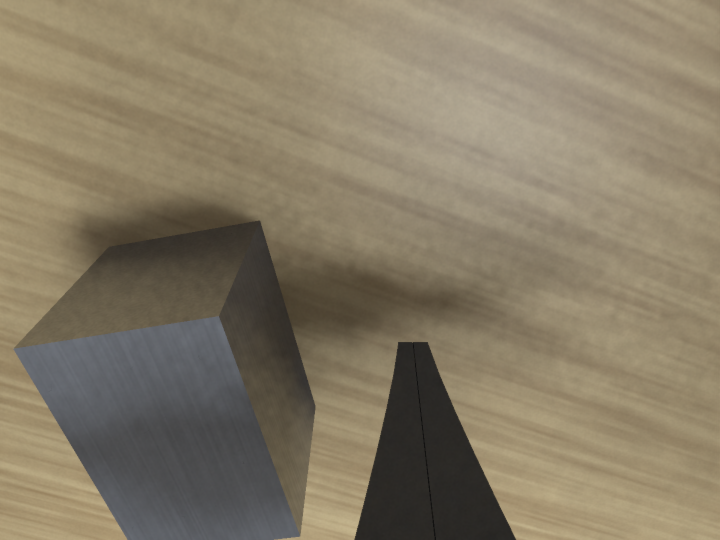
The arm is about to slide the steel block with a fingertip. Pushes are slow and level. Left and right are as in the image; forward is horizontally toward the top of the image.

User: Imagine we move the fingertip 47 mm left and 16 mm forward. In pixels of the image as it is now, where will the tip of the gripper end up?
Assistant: (191, 290)

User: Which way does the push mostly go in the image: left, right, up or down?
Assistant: left

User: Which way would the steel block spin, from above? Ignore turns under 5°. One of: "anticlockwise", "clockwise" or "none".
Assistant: anticlockwise

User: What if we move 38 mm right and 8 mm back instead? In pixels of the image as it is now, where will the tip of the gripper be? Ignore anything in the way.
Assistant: (575, 385)

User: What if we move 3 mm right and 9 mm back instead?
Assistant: (422, 385)

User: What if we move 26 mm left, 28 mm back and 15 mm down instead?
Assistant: (305, 403)

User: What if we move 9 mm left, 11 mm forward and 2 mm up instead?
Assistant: (369, 318)

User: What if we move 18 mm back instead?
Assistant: (407, 416)
